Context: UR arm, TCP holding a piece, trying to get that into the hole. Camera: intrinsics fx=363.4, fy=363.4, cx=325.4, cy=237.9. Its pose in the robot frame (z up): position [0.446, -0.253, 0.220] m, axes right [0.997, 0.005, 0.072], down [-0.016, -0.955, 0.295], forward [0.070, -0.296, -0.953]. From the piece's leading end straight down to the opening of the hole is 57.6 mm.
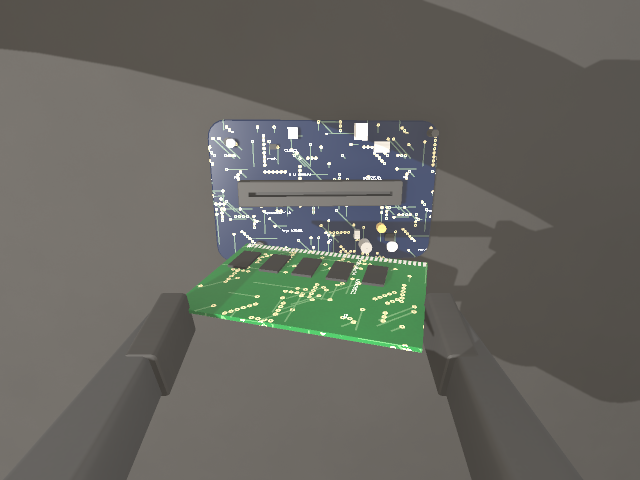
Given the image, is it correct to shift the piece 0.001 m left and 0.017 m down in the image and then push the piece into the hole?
Not yet. That move goes the wrong way. Tilt the piece's tail end 20° right and 6° up in the image, pivoting on its leading end. Shift the piece 0.001 m left and 0.017 m up in the image. Then guide it straight in.
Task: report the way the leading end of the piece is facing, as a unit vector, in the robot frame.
[0.34, 0.10, -0.93]
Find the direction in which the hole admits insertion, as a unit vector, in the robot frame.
[0.00, 0.00, -1.00]
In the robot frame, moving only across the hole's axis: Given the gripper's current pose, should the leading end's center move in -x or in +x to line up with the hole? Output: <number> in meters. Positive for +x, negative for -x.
-0.001
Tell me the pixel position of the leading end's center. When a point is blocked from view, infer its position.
(331, 253)
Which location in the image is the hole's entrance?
(321, 194)
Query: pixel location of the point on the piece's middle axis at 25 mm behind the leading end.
(314, 280)
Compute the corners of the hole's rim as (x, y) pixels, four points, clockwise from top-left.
(249, 192), (391, 191), (390, 195), (250, 197)
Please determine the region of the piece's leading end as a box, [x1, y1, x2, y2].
[250, 243, 422, 265]
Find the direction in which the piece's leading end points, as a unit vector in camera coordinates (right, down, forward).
[0.27, -0.38, 0.88]
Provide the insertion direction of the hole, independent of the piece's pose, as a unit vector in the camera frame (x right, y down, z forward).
[-0.07, -0.30, 0.95]
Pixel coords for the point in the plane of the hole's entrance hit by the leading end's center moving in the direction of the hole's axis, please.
(323, 221)
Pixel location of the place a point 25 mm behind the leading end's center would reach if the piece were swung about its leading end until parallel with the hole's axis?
(337, 275)
